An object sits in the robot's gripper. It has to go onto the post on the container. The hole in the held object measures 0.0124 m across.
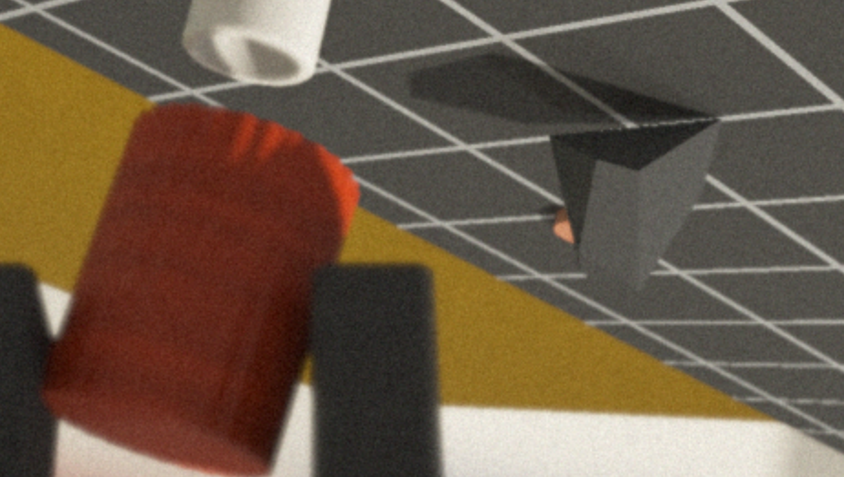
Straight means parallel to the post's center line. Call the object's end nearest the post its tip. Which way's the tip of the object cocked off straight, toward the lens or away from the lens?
Away
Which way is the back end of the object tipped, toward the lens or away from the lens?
Toward the lens
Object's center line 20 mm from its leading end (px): (164, 404)
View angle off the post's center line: 69 degrees
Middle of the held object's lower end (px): (245, 161)
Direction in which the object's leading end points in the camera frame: [0.29, -0.90, 0.31]
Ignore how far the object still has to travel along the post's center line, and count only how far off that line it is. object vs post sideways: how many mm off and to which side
2 mm, right
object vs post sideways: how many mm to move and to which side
2 mm, left
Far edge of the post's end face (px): (242, 81)
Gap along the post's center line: 8 mm
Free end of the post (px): (247, 58)
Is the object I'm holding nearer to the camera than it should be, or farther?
It's nearer than it should be.
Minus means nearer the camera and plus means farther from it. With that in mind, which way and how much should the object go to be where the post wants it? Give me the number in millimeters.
+1 mm
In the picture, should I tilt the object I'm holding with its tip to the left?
Yes
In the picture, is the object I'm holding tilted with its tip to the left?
No
